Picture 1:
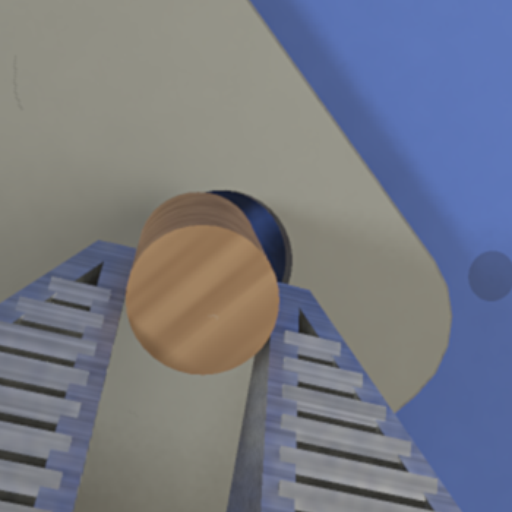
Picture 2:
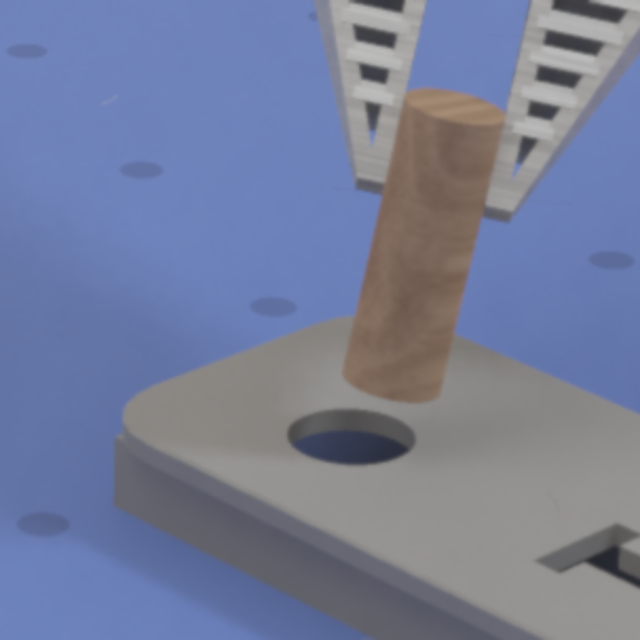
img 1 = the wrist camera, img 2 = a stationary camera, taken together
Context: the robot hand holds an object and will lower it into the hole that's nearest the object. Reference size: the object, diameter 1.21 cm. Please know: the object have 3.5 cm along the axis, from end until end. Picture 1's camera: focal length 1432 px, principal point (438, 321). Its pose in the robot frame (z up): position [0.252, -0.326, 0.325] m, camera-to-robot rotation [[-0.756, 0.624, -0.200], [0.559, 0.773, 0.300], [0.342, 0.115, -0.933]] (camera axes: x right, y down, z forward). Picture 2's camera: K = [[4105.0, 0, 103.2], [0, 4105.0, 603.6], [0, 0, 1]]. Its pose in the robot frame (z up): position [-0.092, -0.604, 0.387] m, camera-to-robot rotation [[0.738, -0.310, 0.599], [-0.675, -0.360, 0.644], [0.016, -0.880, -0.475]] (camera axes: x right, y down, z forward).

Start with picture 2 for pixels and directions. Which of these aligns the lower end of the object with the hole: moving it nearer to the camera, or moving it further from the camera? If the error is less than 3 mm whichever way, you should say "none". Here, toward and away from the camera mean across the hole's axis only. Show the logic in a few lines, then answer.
Picture 2: tip at (391, 382), hole at (351, 436)
Picture 1: tip at (198, 250), hole at (223, 261)
Let g be the gap along the axis, d the offset away from picture 2's camera, and s the offset to the right in picture 2
s ≈ 4.4 mm
In picture 2 it looks 6.7 mm out along the axis: 0.9 g + 0.44 d = 6.7
In picture 1 it looks -0.2 mm across the axis (down is positive): 0.98 d + 0.2 s = -0.2
Solving: g = 8.0 mm, d = -1.1 mm
Final answer: none

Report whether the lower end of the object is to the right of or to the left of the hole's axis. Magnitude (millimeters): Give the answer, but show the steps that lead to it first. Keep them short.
Tip at (391, 382), hole at (351, 436)
Gap along the axis ≈ 8.0 mm
Pushed straight in, it lands at (387, 442)
Its miss has a component of 36.8 px to the right
Scale that way ≈ 8.29 px/mm
Offset = 36.8 / 8.29 = 4.4 mm
Final answer: 4.4 mm right

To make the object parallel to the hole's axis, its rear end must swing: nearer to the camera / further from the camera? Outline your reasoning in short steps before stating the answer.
If it were straight, the object would be seen about 65° from end-on
It's seen about 69° from end-on
Its rear end leans 69 - 65 = 4° further from the camera, so its tip points nearer to the camera
Final answer: nearer

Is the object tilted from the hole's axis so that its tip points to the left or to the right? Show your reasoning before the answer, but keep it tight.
Tip at (391, 382)
30 mm back along its center line: (445, 147)
If it were straight, that would be at (403, 148)
The difference has a component of 41.7 px to the right
At about 8.6 px/mm, that's 41.7 / 8.6 = 4.8 mm
Its rear end leans asin(4.8 / 30) = 9° that way, so its tip points to the left
Final answer: left
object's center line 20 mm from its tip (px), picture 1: (200, 275)
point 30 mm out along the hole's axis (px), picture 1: (289, 286)
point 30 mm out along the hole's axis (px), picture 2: (362, 207)
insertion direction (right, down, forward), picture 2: [-0.02, 0.88, 0.48]
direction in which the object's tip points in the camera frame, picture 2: [-0.18, 0.89, 0.41]
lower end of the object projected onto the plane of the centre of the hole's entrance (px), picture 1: (184, 245)
